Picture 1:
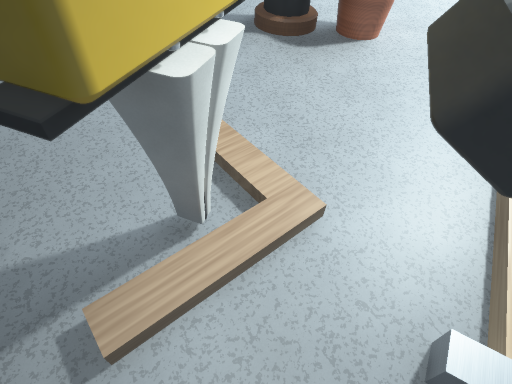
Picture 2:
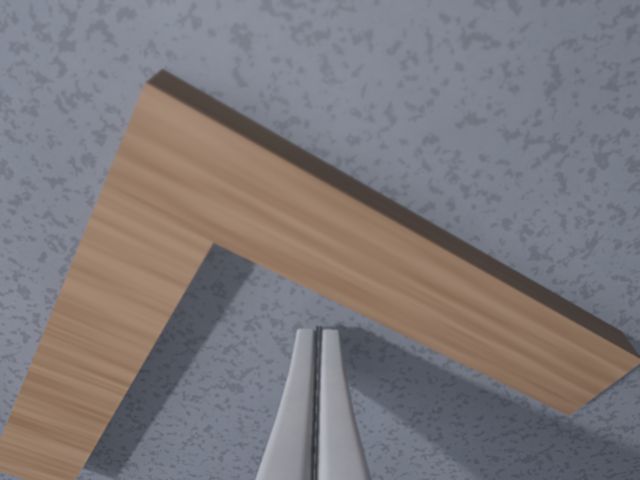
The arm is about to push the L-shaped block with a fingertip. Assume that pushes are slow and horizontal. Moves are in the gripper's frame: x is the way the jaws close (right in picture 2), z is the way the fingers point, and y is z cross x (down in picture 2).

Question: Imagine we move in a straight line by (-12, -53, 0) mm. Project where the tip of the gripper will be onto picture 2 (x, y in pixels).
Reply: (274, 183)

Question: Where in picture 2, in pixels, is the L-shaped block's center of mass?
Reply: (244, 314)

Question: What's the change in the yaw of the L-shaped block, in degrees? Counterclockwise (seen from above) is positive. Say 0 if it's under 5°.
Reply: 18
